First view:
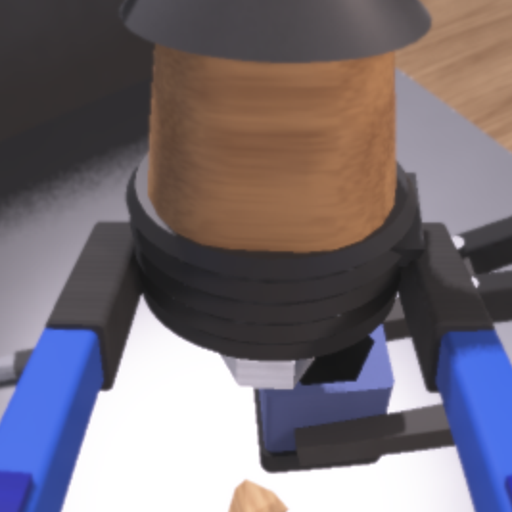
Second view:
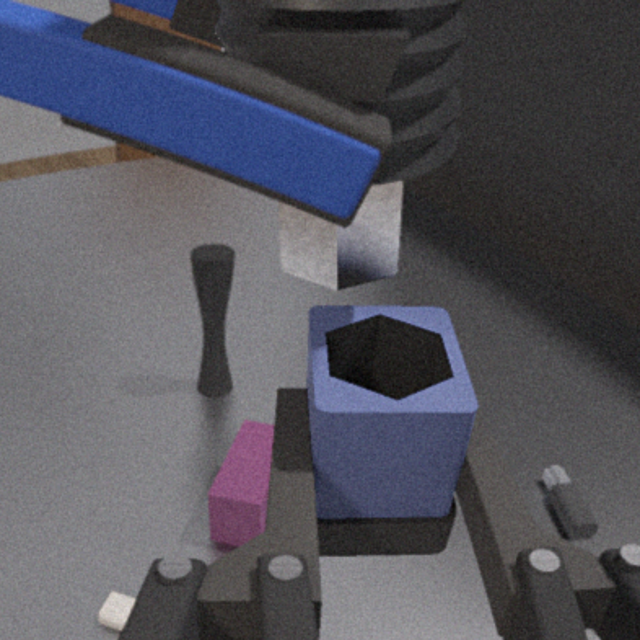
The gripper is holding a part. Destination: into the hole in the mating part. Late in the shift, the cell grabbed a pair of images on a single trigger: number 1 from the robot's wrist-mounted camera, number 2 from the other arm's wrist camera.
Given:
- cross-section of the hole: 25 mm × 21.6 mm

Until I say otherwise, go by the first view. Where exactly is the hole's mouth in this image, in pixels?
(323, 345)
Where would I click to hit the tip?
(266, 350)
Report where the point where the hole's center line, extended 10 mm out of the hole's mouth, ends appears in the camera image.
(326, 320)
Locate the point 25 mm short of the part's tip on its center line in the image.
(268, 280)
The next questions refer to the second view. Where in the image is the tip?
(340, 257)
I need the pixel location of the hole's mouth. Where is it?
(388, 353)
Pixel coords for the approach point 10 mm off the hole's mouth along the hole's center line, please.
(394, 306)
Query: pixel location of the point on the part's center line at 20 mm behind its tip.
(341, 155)
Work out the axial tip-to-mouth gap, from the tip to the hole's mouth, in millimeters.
11.0 mm
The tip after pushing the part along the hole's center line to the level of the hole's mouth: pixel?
(337, 308)
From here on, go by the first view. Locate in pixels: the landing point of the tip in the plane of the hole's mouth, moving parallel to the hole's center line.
(266, 378)
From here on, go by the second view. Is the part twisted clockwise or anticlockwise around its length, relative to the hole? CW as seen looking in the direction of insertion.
Clockwise
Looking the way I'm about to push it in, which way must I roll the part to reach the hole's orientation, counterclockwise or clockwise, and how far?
Counterclockwise, 7°.
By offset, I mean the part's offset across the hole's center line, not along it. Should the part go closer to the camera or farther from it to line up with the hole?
Closer
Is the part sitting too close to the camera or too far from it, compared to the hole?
Too far
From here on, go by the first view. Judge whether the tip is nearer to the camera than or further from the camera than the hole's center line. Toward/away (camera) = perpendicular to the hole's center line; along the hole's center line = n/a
Nearer
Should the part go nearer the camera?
No
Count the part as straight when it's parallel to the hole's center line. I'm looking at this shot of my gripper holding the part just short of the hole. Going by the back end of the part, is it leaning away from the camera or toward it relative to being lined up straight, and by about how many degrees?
Toward the camera, 2°
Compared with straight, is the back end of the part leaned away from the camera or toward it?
Toward the camera
